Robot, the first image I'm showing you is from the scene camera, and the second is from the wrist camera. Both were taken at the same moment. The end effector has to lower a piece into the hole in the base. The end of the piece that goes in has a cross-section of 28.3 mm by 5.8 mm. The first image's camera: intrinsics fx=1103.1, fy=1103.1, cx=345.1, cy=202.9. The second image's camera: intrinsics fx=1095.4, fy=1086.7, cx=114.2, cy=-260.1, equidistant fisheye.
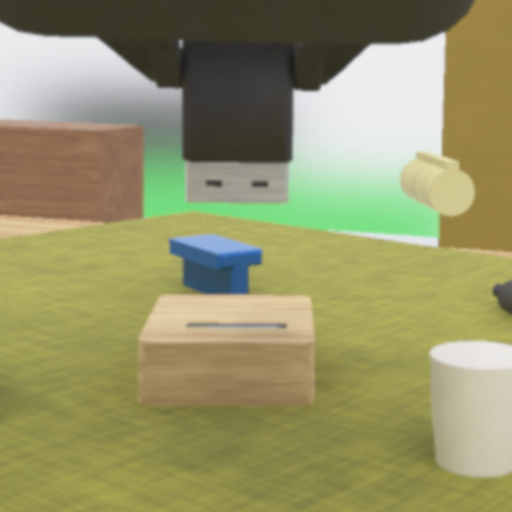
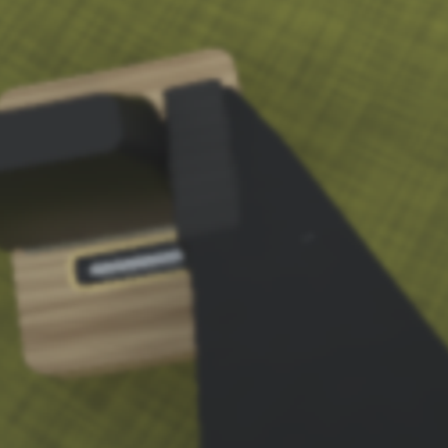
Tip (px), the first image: (237, 202)
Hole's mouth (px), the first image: (236, 325)
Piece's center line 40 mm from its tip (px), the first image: (238, 56)
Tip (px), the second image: (110, 224)
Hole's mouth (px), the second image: (150, 259)
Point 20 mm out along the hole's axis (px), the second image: (129, 240)
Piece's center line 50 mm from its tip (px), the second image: (17, 137)
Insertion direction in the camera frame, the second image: [0.20, 0.59, 0.78]
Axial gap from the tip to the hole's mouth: 0.0350 m
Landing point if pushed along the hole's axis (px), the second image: (150, 259)
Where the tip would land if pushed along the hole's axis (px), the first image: (236, 325)

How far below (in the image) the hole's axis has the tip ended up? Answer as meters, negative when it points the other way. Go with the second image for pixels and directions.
0.0001
